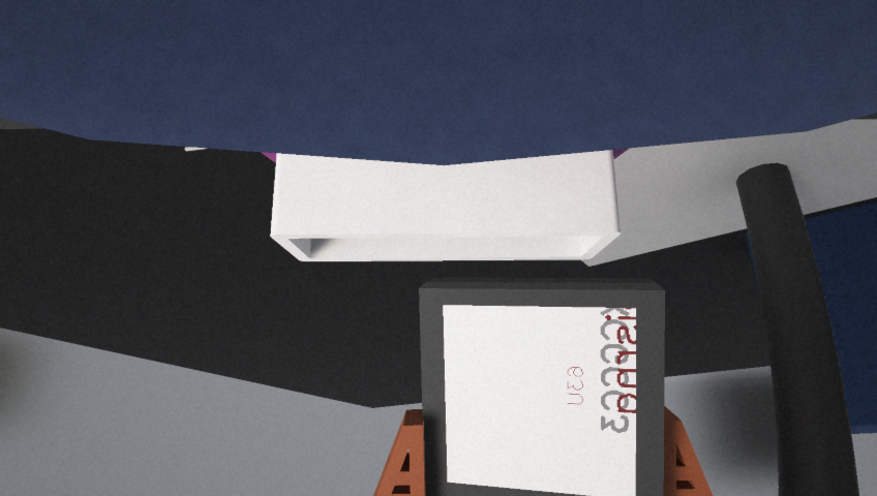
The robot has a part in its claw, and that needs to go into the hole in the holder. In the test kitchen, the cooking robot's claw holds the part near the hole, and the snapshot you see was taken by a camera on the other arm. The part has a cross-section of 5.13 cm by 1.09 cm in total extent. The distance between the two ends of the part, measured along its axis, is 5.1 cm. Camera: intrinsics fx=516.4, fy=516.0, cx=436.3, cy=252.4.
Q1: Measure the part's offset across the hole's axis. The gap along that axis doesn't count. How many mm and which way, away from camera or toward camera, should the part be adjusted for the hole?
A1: 19.2 mm toward the camera.

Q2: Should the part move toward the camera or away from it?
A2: toward

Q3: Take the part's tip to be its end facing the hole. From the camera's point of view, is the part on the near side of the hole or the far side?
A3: The far side.

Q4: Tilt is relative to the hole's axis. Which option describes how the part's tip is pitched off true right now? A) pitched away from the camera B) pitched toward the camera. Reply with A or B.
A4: B

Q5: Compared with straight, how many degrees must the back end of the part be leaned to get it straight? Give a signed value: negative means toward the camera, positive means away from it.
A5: -18.1°

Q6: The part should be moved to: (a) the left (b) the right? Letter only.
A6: a

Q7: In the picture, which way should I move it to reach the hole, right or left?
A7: left
